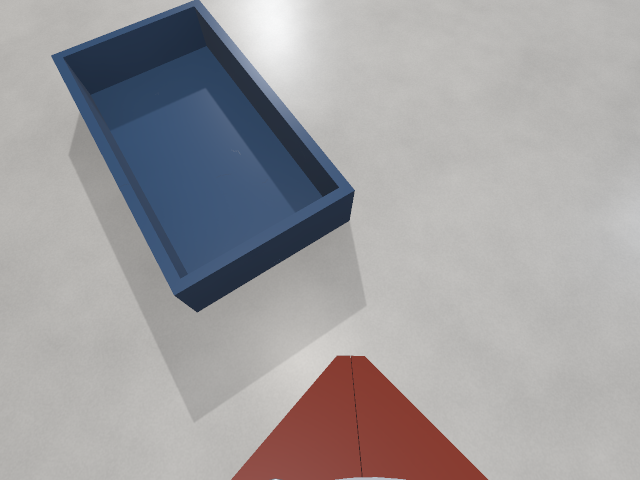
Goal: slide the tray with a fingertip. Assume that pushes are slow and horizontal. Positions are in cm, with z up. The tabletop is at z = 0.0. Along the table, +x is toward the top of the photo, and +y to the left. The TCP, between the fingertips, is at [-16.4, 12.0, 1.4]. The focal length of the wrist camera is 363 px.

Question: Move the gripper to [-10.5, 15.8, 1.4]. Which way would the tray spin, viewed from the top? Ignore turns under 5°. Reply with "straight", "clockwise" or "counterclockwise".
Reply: straight

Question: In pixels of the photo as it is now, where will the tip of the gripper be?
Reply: [247, 200]

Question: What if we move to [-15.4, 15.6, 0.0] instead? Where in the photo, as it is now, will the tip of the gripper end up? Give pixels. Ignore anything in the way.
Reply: [247, 336]

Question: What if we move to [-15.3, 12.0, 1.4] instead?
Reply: [349, 326]

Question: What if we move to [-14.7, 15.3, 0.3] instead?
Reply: [255, 316]
